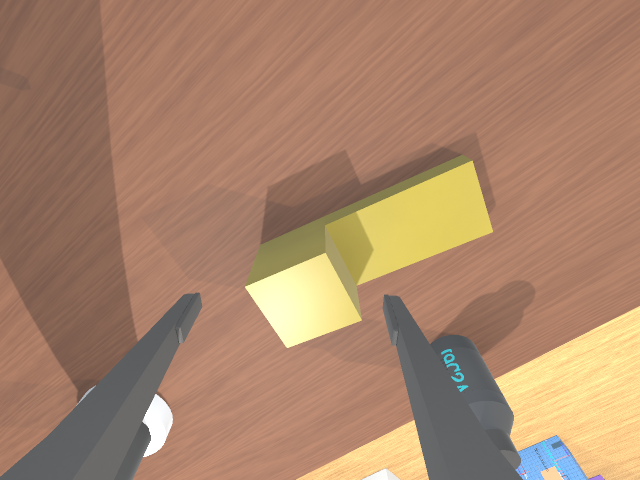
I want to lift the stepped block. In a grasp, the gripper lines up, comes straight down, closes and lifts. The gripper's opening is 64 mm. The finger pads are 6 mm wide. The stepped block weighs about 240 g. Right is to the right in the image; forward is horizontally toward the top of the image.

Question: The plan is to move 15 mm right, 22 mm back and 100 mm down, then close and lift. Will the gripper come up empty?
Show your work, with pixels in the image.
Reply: Open fingertips: (279, 235) and (379, 236)
Their height above the table: 34 mm
Way in: clear.
The fingers overlap it by 24 mm from their tips.
They only catch its edge, so the first finger pushes it aside.
Answer: Yes.
